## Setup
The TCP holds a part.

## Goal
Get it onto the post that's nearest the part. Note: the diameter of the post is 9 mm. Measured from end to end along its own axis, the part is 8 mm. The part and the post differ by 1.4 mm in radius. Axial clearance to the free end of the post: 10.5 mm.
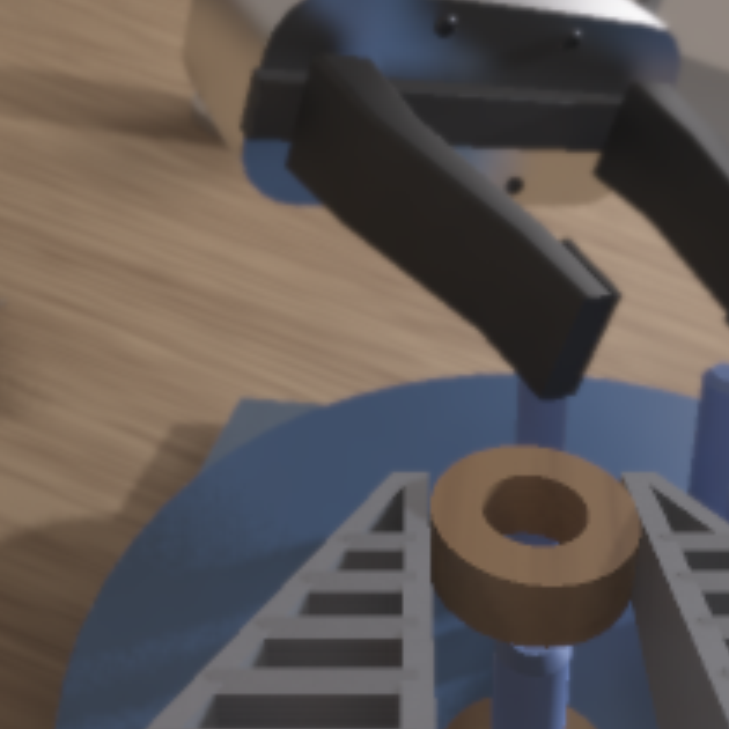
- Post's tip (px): (532,635)
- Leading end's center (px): (528,569)
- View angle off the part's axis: 48.2 degrees
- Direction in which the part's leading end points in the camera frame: [-0.04, 0.93, 0.37]
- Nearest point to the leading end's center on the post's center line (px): (536,564)
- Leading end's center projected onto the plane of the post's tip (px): (525,640)
